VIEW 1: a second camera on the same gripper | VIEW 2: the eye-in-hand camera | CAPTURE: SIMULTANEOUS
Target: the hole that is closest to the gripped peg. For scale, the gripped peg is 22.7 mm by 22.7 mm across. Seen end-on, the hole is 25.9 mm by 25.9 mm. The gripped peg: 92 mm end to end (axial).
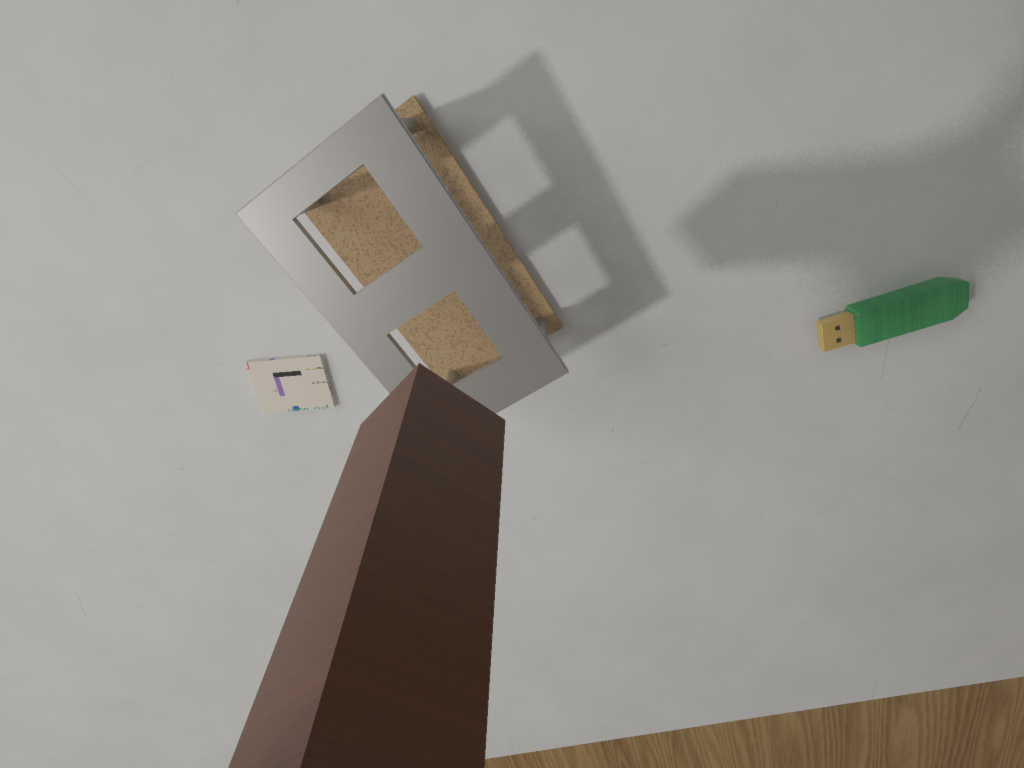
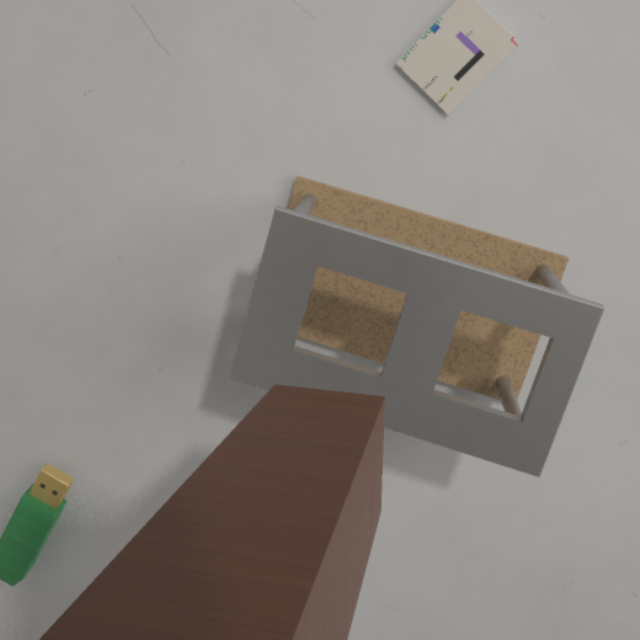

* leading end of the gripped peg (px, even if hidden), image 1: (433, 418)
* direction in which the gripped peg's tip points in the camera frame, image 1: [0.03, -0.62, 0.79]
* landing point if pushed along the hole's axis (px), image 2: (347, 340)
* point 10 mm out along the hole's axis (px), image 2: (346, 337)
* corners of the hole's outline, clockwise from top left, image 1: (386, 335), (454, 290), (503, 357), (437, 397)
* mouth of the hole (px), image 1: (445, 346)
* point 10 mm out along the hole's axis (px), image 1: (440, 359)
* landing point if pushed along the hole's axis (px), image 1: (457, 335)
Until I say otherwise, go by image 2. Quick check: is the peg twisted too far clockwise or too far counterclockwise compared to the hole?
counterclockwise
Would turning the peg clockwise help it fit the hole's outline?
Yes.
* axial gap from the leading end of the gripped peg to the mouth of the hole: 50 mm
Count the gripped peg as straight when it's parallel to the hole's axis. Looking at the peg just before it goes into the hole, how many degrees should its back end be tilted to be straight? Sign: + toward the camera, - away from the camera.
-8°
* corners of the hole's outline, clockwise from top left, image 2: (317, 266), (408, 293), (381, 377), (293, 350)
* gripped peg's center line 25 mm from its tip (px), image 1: (412, 510)
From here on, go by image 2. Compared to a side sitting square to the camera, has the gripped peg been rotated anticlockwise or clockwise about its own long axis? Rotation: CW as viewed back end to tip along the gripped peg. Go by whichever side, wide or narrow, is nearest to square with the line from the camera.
anticlockwise
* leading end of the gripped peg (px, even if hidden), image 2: (328, 444)
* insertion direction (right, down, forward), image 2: [0.10, -0.16, 0.98]
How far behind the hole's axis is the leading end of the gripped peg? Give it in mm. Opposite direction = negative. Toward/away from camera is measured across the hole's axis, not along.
+5
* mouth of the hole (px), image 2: (349, 322)
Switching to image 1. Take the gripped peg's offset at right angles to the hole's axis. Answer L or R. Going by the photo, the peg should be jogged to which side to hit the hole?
L
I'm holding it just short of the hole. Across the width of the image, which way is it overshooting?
To the right.
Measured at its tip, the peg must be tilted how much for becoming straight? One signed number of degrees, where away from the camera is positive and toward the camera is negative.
+11°
